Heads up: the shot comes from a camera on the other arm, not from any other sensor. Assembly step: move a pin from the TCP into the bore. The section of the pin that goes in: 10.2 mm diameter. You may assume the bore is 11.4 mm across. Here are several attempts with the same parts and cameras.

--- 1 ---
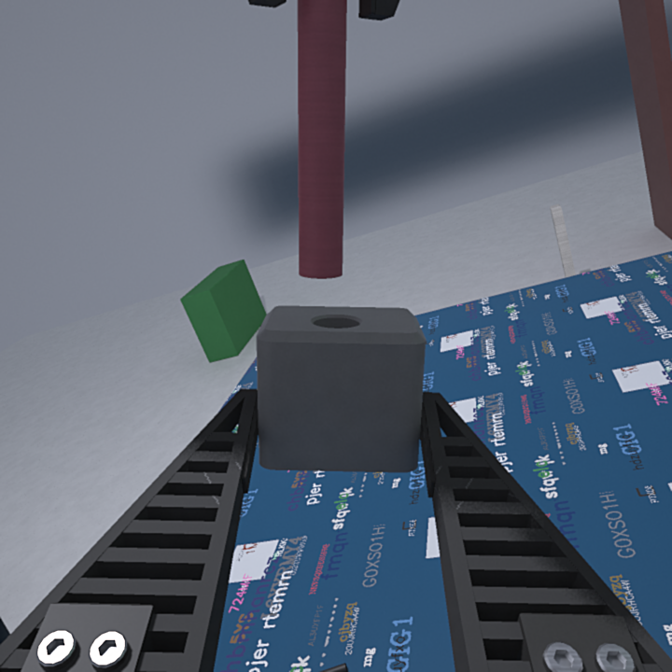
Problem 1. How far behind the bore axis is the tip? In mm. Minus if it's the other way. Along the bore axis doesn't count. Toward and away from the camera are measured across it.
-1.8
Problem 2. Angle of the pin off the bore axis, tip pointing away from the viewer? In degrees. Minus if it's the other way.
+1
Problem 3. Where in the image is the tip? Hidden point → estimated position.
(320,274)
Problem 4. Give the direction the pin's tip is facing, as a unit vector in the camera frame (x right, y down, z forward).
[-0.01, 0.95, 0.30]

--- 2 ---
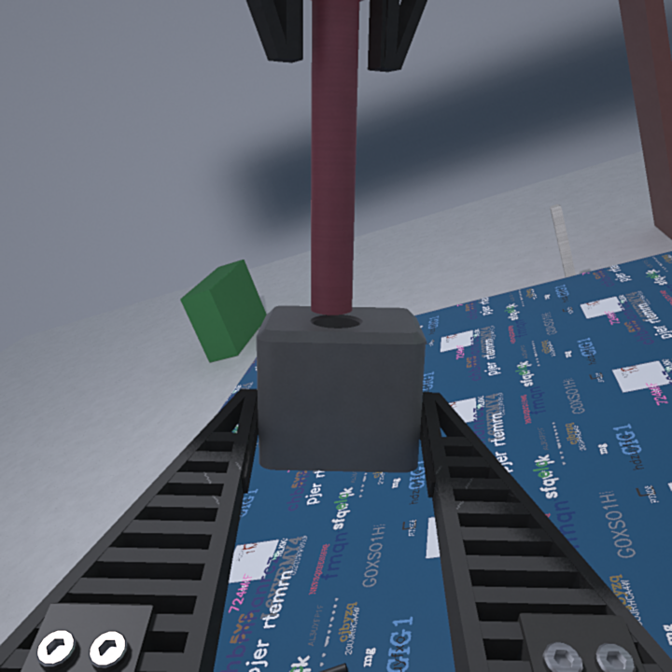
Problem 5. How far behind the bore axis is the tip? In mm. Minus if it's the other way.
+2.5
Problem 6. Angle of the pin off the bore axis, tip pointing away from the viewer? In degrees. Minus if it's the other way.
0
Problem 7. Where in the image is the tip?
(331,309)
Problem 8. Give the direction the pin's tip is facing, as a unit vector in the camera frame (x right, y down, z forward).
[-0.02, 0.96, 0.29]

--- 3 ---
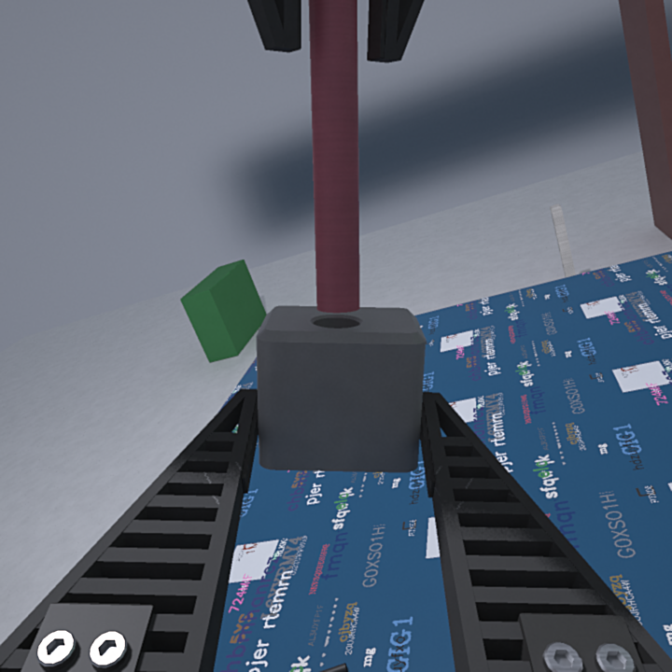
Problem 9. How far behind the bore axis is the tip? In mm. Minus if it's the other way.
-2.7
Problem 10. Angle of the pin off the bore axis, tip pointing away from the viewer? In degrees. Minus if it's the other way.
-3
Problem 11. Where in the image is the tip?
(338,308)
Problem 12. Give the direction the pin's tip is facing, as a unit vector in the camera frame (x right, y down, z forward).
[0.02, 0.97, 0.24]

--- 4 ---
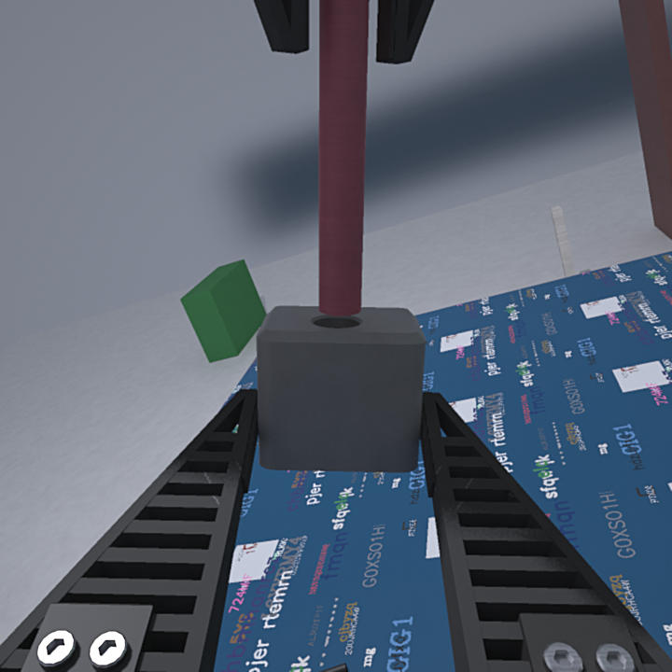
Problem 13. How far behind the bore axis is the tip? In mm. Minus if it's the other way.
-1.4
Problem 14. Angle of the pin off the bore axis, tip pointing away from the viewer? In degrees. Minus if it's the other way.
+2
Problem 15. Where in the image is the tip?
(339,309)
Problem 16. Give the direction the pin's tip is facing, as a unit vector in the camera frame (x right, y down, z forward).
[-0.01, 0.95, 0.32]

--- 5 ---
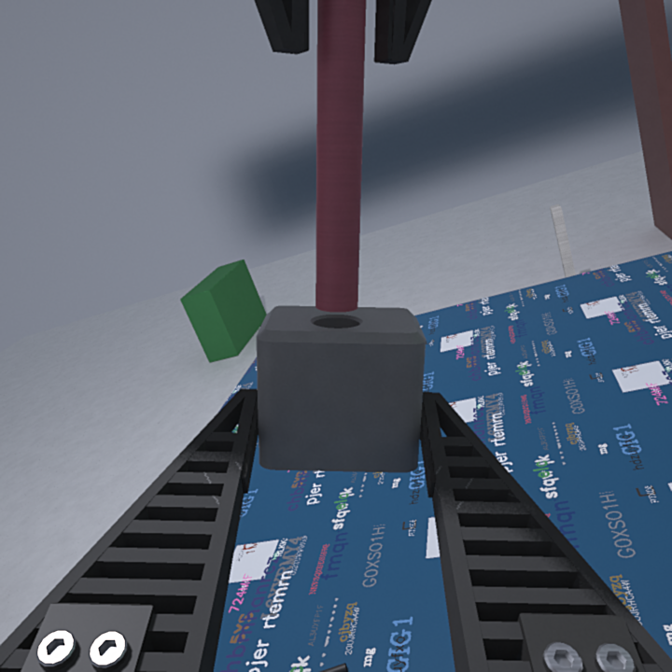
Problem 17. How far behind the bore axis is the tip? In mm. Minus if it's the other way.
0.0
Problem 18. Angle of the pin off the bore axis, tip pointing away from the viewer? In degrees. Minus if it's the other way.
0
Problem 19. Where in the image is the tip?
(336,307)
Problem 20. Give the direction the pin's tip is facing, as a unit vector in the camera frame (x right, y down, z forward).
[-0.02, 0.96, 0.29]

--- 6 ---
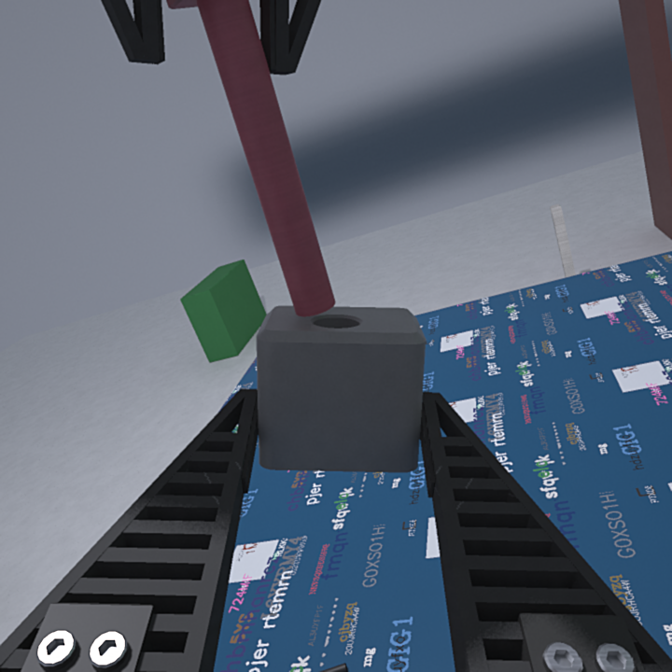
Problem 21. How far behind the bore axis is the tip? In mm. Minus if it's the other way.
+2.8
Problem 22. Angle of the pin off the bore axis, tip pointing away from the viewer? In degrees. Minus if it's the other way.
+7
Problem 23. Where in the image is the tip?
(315,307)
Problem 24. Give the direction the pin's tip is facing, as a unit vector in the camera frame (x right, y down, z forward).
[0.26, 0.88, 0.39]

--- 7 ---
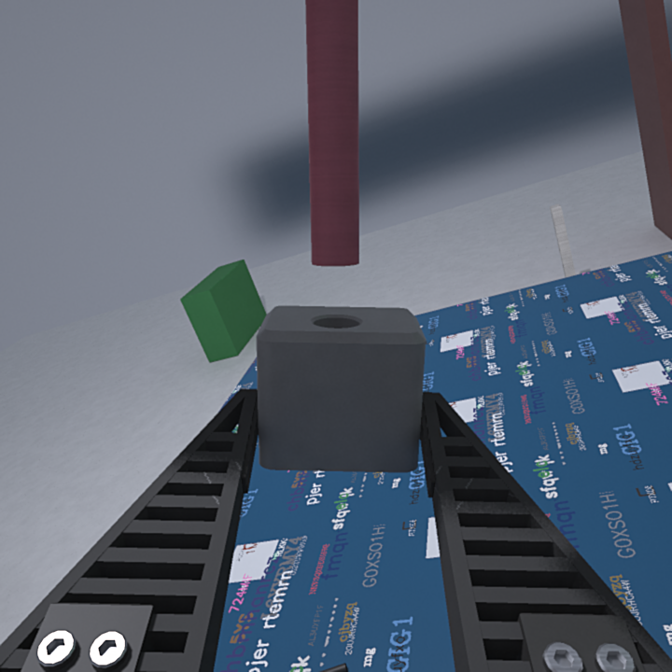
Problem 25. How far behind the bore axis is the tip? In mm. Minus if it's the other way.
-13.2
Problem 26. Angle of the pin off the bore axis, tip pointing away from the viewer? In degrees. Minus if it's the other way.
-3
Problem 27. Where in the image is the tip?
(335,263)
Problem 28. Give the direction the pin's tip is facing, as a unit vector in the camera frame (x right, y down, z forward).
[0.01, 0.97, 0.24]
